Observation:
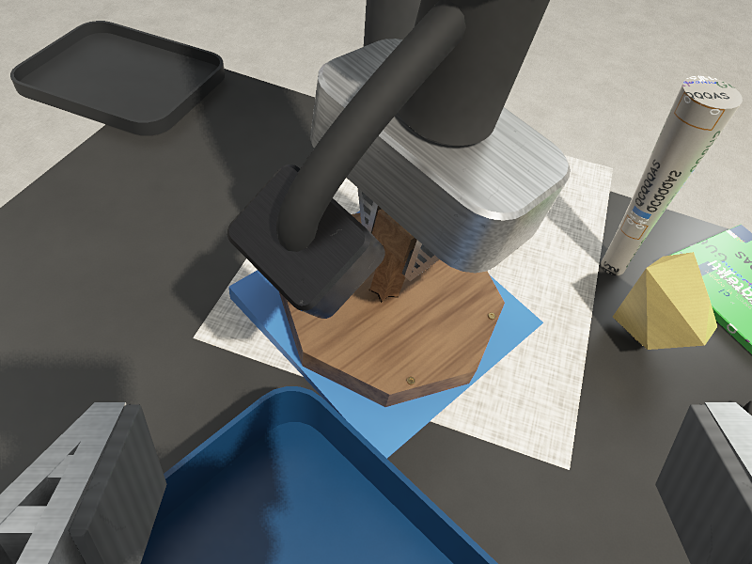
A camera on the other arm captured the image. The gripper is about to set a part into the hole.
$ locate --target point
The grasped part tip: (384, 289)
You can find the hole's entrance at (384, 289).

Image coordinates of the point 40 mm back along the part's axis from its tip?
(400, 244)
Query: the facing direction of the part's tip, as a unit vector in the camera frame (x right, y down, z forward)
[-0.19, 0.58, 0.79]
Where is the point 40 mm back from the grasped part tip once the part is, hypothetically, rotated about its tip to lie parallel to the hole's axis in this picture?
(395, 244)
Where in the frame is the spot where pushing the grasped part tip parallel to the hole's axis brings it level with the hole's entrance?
(384, 290)
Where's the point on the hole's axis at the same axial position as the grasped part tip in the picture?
(384, 288)
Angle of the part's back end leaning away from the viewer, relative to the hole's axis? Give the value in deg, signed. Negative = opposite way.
+1
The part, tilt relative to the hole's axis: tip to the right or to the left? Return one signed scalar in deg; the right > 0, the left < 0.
-3
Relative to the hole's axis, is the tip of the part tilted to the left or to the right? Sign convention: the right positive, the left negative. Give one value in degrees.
-3
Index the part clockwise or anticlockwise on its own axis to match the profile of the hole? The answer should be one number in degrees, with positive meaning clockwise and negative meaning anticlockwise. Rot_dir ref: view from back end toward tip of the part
+3
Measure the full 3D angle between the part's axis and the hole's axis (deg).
3 degrees
